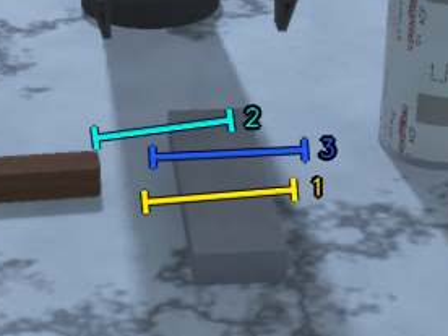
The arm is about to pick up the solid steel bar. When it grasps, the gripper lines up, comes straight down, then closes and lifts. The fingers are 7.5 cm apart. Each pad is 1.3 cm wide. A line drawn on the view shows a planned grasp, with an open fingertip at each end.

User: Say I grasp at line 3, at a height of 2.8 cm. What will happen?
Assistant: The fingers miss it, and close on air.
